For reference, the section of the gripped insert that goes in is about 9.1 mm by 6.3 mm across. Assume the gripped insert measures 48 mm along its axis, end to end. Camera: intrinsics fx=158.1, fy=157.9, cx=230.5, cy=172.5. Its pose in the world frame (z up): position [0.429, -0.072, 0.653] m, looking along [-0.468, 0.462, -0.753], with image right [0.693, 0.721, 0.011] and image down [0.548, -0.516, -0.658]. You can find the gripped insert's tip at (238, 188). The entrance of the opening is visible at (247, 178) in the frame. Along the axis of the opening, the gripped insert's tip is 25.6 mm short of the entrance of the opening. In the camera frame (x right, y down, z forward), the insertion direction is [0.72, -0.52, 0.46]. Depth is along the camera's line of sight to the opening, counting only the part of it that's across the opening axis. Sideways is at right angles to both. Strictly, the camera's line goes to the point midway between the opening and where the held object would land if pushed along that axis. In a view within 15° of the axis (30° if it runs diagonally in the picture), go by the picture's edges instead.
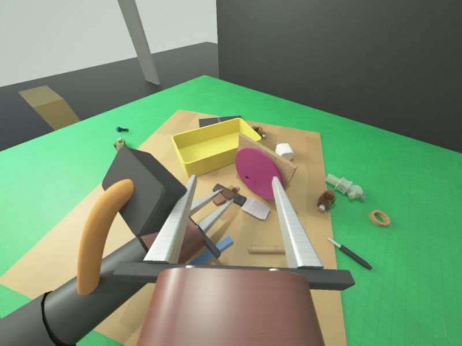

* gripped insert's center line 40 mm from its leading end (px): (219, 200)
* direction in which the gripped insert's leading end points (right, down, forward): [0.73, -0.40, 0.55]
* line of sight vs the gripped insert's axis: 57.1 degrees
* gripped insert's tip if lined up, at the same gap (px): (236, 186)
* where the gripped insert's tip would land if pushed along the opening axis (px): (249, 179)
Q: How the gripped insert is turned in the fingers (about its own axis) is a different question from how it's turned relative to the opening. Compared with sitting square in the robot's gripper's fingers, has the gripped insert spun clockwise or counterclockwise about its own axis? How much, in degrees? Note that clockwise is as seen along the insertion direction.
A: Can't tell exactly from this view: probably between 53.0 degrees clockwise and 29.0 degrees counterclockwise. I'd look again from closer, or from another side.
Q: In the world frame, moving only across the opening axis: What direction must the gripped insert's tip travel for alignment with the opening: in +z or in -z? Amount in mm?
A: Hard to tell from this view: probably between 10.0 mm -z and 2.0 mm +z. I'd look again from closer, or from another side.
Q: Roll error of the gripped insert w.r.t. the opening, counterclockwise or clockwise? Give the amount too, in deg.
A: Hard to tell from this view: probably between 52.0 degrees clockwise and 30.0 degrees counterclockwise. I'd look again from closer, or from another side.
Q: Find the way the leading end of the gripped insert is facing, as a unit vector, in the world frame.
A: [0.03, 0.99, -0.14]
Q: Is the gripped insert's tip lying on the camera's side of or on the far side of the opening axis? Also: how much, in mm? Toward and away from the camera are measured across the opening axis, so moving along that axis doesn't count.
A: Can't tell exactly from this view: probably between 5.0 mm to the camera's side and 9.0 mm to the far side. I'd look again from closer, or from another side.
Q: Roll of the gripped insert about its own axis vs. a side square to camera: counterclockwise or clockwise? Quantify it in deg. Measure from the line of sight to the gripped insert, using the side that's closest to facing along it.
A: Can't tell exactly from this view: probably between 10.0 degrees clockwise and 72.0 degrees counterclockwise. A closer look or another angle would help.
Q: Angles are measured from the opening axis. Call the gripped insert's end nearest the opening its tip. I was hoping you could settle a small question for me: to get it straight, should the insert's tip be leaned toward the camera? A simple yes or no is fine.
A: Yes
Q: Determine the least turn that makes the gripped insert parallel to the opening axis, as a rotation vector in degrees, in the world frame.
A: [8, 0, 2]
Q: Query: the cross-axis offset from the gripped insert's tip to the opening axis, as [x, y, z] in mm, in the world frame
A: [-3.5, 0.0, 0.2]
